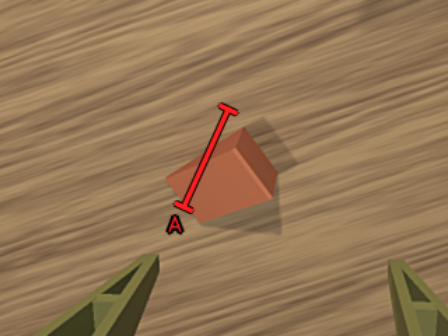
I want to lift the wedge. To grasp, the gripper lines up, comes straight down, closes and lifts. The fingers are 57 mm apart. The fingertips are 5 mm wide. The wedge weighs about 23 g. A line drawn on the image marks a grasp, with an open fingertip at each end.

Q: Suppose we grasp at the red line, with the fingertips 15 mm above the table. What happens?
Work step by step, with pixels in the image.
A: Open fingertips: (183, 207) and (228, 109)
Way in: clear.
The fingers overlap it by 7 mm from their tips.
They meet a corner or a slope.
That's too steep for friction to hold.
Answer: It slips out of the fingers as they lift.
